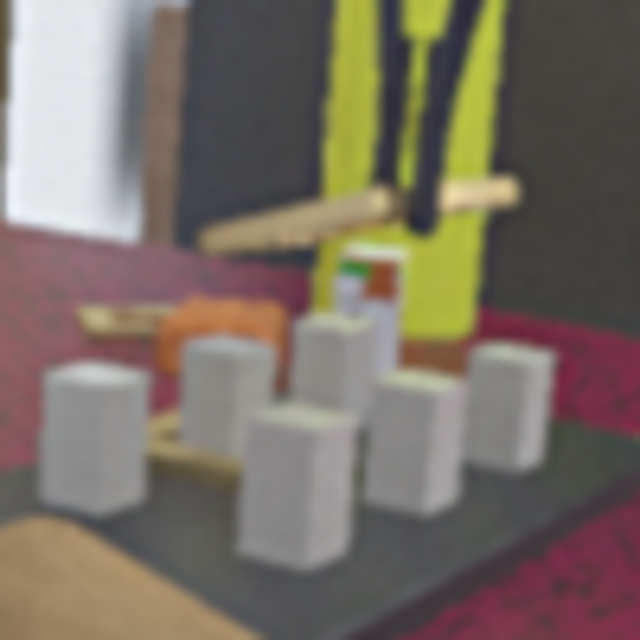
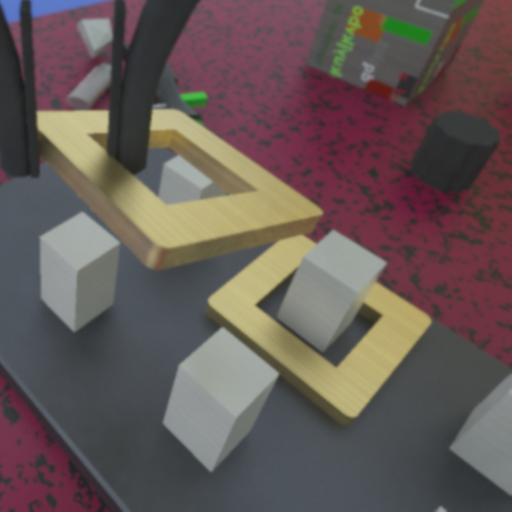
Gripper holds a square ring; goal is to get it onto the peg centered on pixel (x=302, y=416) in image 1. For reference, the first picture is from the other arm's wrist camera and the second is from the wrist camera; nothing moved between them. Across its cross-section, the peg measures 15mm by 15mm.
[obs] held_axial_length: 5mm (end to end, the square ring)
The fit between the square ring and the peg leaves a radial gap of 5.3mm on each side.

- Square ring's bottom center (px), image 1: (362, 227)
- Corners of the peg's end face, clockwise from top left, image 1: (246, 415), (289, 403), (357, 417), (316, 430)
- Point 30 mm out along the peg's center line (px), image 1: (314, 255)
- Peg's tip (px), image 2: (80, 239)
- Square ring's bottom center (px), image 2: (163, 181)
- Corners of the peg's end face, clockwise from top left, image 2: (40, 236), (82, 211), (120, 242), (77, 271)
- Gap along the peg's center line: 33.6 mm
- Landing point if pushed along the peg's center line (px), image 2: (145, 285)
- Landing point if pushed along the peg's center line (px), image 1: (348, 397)
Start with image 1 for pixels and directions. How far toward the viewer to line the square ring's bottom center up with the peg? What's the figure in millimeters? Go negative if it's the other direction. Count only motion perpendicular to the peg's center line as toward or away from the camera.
19.9
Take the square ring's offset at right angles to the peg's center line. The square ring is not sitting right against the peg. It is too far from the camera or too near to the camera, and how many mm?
Too far from the camera, by 19.9 mm.
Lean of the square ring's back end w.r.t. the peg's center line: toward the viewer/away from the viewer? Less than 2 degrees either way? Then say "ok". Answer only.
Away
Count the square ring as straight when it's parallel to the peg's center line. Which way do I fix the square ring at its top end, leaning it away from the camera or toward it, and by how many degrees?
Toward the camera, 9°
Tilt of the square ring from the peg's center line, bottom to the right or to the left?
Right
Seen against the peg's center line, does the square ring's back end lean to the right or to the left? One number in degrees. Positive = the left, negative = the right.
15
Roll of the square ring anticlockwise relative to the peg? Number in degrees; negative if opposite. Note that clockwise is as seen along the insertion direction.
-9
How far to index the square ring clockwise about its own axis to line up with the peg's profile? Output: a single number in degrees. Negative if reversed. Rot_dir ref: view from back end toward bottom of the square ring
-9
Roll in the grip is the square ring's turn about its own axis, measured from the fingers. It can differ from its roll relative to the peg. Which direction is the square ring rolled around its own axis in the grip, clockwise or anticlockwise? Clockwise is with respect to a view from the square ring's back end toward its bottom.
Anticlockwise
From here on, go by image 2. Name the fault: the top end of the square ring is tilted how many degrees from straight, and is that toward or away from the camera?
13 degrees away from the camera
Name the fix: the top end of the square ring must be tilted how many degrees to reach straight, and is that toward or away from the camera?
13 degrees toward the camera
